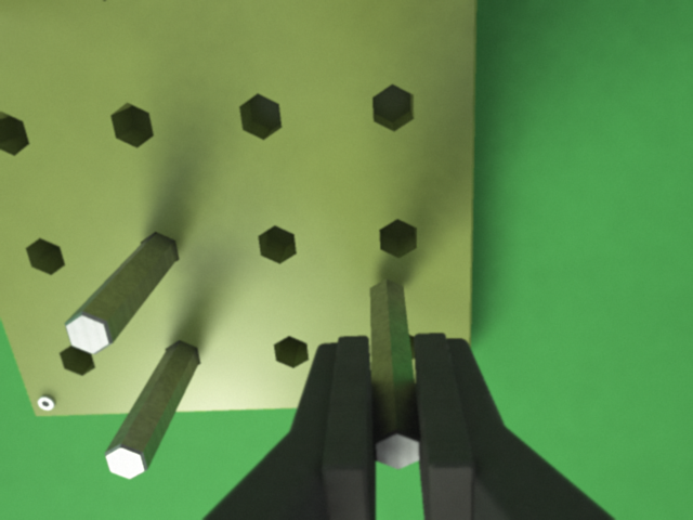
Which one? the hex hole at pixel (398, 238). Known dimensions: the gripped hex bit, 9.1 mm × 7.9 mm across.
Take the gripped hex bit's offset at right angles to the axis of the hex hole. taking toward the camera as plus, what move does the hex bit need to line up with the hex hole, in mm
+12.7 mm

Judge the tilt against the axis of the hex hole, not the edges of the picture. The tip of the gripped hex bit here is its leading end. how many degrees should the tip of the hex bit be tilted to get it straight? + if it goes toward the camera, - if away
-4°

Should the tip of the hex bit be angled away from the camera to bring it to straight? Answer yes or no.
yes

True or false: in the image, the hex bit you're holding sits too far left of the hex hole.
True

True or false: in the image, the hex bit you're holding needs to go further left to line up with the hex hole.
False
